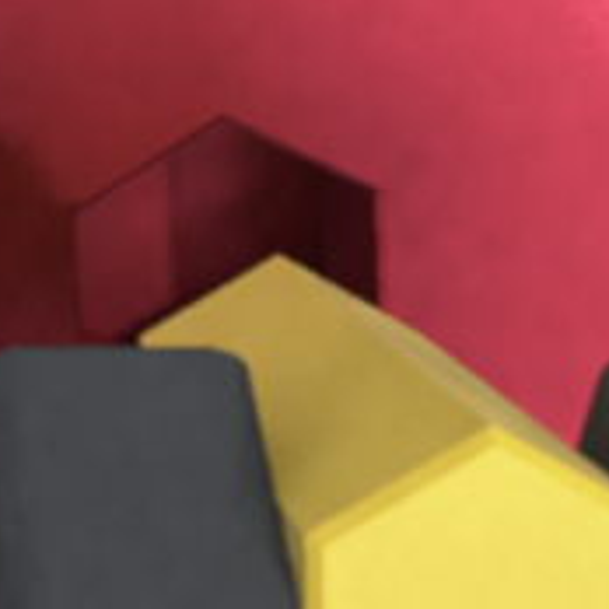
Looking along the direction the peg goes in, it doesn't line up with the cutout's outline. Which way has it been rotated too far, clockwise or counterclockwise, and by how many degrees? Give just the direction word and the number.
clockwise 3
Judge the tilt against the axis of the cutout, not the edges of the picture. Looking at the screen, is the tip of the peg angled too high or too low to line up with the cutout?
Too low
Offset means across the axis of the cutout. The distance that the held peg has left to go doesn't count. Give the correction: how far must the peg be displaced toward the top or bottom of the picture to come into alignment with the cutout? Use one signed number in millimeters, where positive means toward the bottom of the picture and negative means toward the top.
-2.9 mm
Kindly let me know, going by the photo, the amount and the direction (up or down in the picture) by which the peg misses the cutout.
Down, 2.9 mm
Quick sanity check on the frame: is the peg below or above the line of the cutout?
Below
